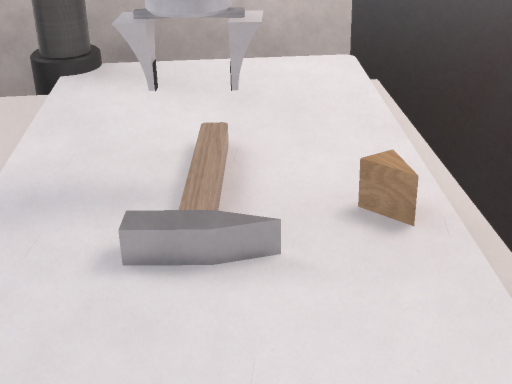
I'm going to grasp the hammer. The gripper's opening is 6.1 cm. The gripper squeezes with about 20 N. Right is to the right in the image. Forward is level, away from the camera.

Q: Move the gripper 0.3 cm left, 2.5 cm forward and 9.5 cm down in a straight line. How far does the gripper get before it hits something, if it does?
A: About 8.6 cm
